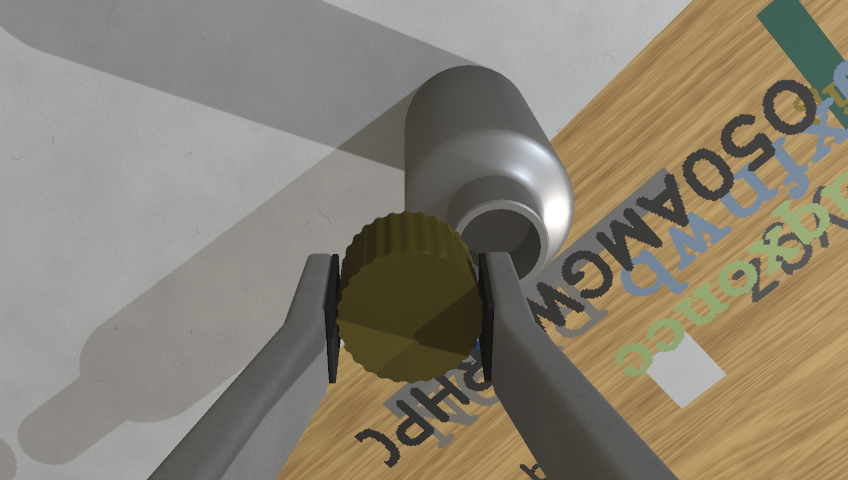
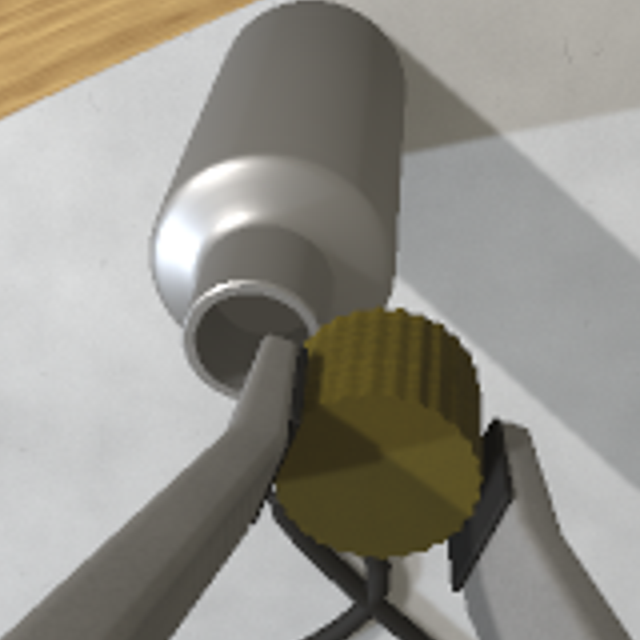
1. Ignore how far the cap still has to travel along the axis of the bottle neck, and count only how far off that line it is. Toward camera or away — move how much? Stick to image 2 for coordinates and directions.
1.4 mm toward the camera.
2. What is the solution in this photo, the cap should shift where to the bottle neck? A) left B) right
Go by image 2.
A
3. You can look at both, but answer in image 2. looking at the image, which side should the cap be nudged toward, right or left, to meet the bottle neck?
left
